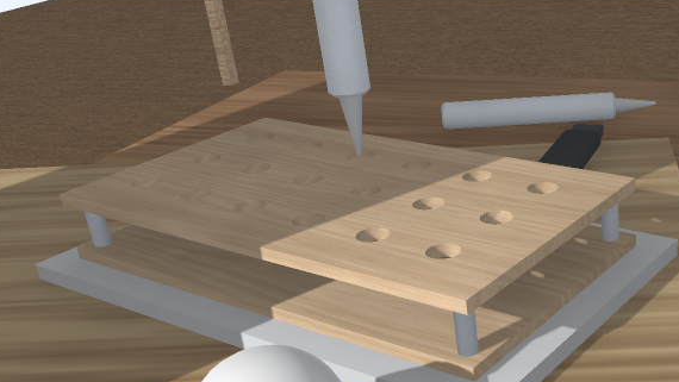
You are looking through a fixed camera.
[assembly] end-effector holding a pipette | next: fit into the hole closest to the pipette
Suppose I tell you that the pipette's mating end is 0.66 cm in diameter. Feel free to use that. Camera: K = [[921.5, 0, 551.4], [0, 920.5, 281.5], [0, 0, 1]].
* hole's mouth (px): [366, 190]
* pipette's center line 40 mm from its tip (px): [336, 8]
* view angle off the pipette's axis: 72°
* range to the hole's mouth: 27.1 cm
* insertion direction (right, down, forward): [0.05, 0.89, 0.46]
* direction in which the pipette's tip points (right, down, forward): [0.06, 0.89, 0.46]
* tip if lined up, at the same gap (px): [360, 153]
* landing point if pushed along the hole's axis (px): [365, 192]
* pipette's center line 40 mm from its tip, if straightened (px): [336, 8]
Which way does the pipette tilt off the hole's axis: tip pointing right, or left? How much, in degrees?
0°
